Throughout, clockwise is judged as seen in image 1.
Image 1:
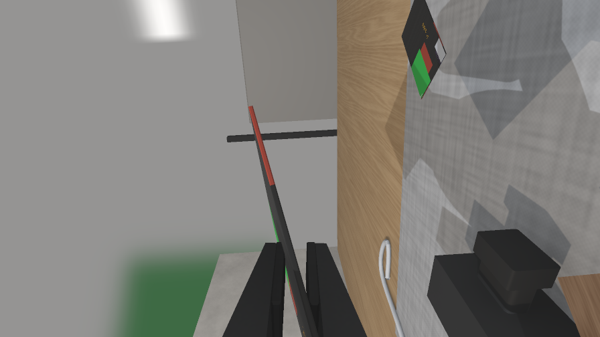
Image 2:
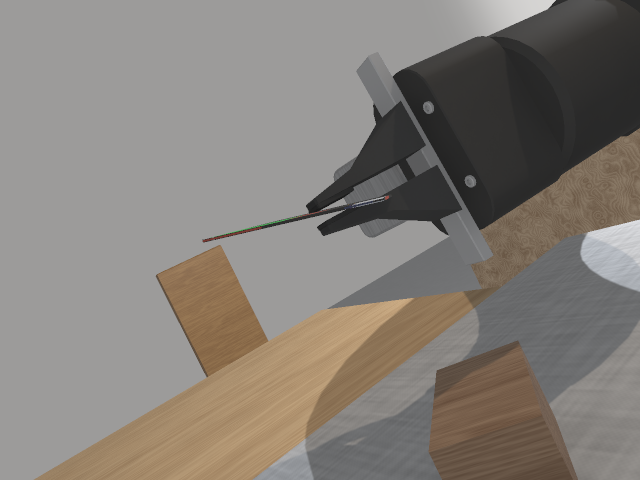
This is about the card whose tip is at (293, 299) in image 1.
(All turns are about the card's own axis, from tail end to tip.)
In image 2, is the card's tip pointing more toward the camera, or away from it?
toward
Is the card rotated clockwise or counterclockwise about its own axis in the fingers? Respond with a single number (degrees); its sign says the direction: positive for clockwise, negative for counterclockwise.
-17
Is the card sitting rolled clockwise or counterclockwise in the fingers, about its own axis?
counterclockwise
